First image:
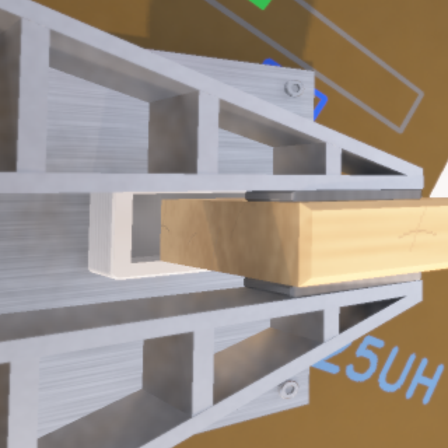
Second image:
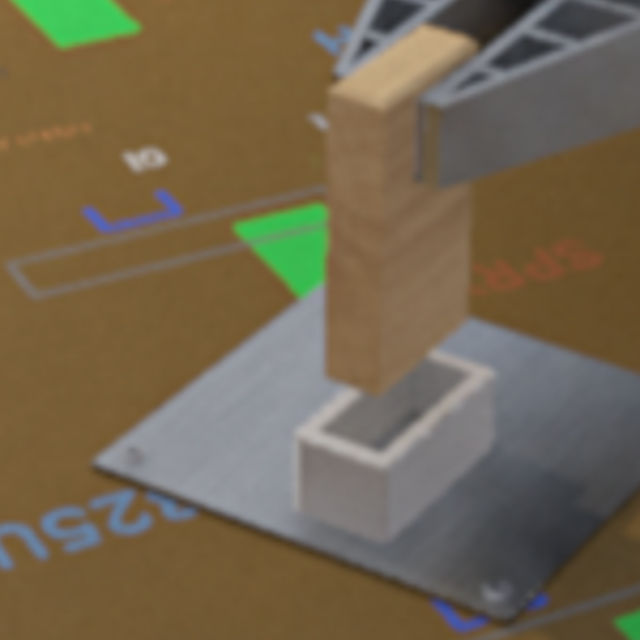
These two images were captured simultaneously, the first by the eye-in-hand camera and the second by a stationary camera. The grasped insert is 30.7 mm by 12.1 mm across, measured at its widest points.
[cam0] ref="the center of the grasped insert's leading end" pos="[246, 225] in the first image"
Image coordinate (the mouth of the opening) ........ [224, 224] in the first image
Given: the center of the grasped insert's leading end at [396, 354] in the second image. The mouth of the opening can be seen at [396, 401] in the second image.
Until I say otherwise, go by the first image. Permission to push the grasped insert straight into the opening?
Yes. It's lined up and straight, so push it straight in.
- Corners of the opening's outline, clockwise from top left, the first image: [132, 193], [301, 191], [300, 249], [130, 263]
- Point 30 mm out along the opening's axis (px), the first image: [284, 229]
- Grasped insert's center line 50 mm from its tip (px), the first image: [367, 234]
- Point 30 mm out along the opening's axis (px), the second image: [399, 262]
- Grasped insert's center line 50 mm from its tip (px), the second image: [402, 116]
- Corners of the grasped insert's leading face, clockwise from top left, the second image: [332, 381], [414, 313], [458, 328], [377, 397]
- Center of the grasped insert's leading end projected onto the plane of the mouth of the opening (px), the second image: [395, 402]
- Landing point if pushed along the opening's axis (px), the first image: [226, 223]

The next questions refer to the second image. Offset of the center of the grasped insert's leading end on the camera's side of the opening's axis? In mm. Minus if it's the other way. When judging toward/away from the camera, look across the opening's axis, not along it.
0

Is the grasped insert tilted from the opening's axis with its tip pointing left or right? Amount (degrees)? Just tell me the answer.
Left, 0.3 degrees
